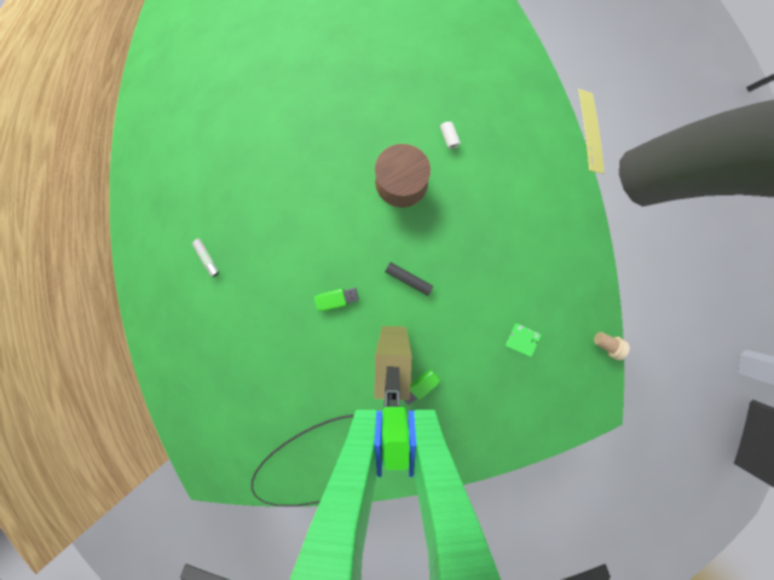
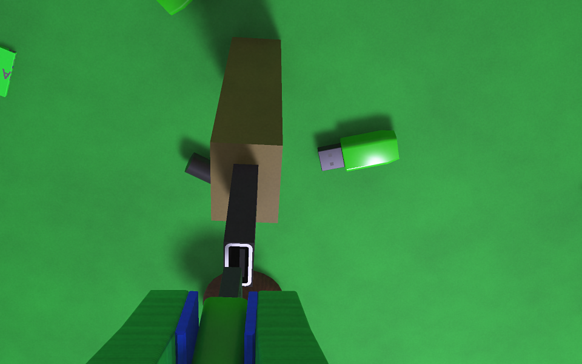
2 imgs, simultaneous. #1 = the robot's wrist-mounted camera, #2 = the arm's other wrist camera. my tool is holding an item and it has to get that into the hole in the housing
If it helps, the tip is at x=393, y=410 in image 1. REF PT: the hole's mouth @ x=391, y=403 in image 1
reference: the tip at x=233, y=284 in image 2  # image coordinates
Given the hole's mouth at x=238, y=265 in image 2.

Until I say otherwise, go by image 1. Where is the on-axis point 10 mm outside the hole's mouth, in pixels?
x=391, y=412
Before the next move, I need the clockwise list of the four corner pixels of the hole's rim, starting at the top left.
x=387, y=391, x=397, y=392, x=396, y=414, x=386, y=414
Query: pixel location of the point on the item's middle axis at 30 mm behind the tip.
x=395, y=443
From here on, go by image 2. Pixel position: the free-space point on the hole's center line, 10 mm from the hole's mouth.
x=236, y=292
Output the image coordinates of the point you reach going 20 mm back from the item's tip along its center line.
x=223, y=347
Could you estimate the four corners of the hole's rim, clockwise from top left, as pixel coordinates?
x=228, y=245, x=249, y=246, x=247, y=283, x=228, y=282
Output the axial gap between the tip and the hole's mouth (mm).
7.8 mm
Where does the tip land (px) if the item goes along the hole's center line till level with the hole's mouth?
x=235, y=263
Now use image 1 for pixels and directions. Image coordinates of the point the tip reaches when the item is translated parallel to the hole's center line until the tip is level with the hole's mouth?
x=393, y=404
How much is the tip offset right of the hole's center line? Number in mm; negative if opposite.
0.8
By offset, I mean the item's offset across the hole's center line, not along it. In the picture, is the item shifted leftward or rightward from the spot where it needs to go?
It's shifted rightward.
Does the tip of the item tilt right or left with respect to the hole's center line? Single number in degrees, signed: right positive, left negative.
-2
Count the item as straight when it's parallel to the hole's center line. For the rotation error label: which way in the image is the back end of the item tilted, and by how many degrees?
Right, 2°
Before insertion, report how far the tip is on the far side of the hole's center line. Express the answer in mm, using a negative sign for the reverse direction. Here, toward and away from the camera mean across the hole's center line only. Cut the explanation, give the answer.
0.4
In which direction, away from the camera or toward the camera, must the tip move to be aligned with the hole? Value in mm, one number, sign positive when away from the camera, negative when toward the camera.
-0.4
